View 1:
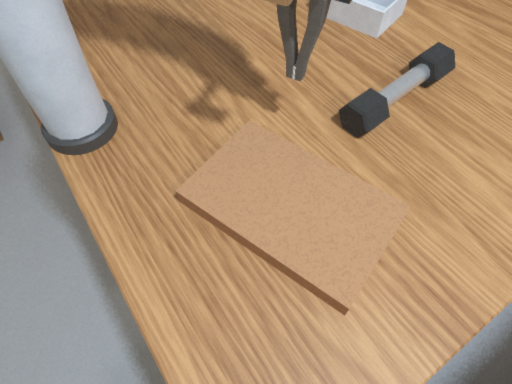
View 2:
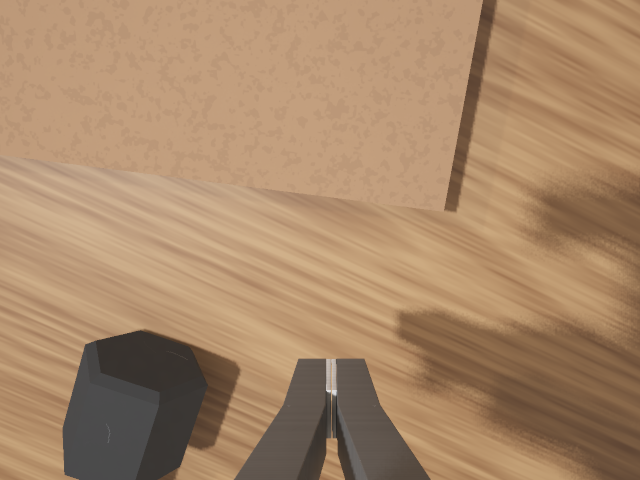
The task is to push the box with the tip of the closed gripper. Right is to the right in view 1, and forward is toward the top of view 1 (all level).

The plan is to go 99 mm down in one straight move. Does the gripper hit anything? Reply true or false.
true
